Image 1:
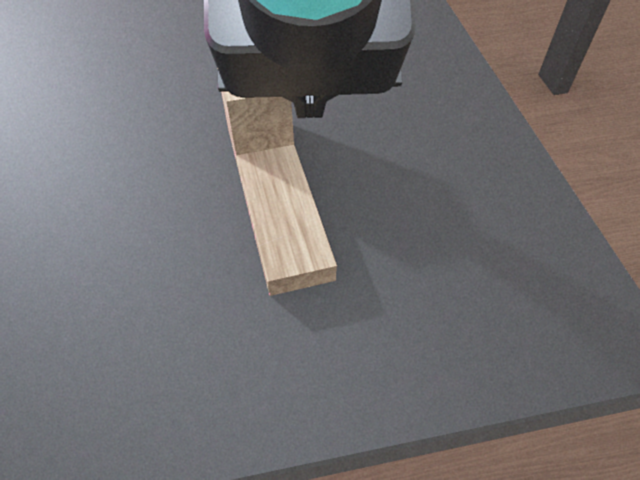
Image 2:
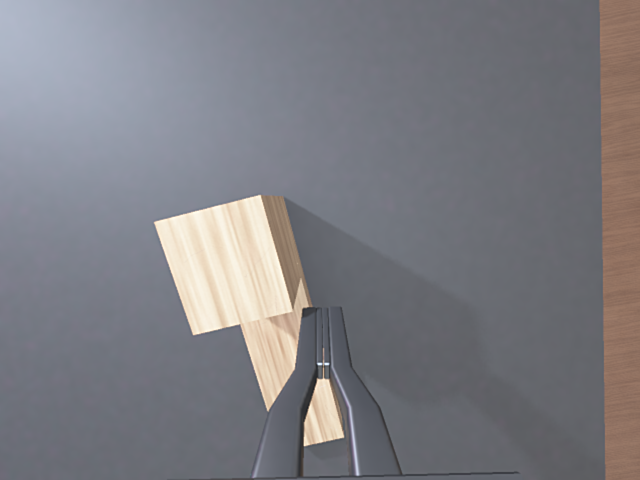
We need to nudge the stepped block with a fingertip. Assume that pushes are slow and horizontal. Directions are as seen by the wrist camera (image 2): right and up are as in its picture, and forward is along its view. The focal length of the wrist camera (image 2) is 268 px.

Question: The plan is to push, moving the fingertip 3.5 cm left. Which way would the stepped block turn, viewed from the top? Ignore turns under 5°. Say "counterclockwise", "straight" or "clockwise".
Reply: straight

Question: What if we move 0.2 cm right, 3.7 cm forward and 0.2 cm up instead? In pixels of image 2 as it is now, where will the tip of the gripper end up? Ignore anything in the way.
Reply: (324, 295)

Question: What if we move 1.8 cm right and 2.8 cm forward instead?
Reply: (353, 301)

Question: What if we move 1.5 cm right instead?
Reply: (353, 315)

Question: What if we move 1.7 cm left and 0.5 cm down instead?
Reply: (287, 325)
